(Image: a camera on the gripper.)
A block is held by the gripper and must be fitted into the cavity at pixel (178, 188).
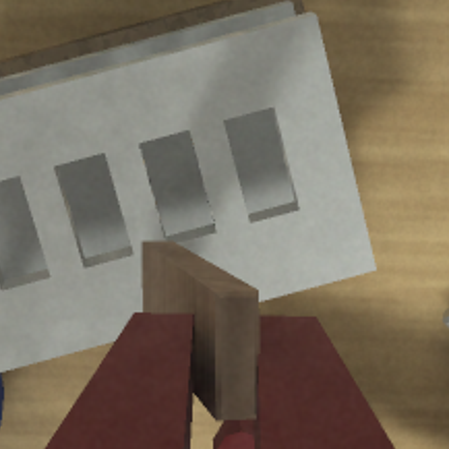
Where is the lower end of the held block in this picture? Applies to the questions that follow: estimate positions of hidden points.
(156, 284)
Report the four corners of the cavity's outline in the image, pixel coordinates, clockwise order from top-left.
(138, 143), (189, 129), (217, 232), (167, 245)
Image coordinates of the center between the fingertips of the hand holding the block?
(224, 353)
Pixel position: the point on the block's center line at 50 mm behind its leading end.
(208, 329)
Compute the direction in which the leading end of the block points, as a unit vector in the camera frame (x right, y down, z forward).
[-0.17, -0.07, 0.98]
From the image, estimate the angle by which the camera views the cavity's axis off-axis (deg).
12°
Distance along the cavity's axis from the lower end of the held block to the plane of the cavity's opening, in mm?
Can't tell exactly when looking along the axis: roughly 0 to 17 mm. A look from the side would help.
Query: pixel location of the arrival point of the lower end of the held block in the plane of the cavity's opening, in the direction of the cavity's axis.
(155, 272)
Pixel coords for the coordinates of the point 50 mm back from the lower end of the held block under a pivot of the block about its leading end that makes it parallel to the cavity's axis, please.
(170, 396)
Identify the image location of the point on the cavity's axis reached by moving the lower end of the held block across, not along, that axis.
(180, 197)
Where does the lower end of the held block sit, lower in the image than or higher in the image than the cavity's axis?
lower
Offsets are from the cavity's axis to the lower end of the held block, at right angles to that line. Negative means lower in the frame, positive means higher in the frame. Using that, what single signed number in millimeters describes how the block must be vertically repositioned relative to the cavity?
+15 mm
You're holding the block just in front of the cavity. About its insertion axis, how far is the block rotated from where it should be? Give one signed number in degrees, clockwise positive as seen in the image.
+15°
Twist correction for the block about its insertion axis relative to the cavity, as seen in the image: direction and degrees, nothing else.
counterclockwise 15°
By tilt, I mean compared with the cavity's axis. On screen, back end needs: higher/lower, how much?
Lower, 10°
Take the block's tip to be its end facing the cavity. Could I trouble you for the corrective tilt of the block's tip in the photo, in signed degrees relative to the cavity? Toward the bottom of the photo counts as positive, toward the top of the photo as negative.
-10°
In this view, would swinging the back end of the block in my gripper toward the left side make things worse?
No
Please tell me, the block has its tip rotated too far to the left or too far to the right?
Too far to the left.
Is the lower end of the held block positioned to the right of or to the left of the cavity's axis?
left
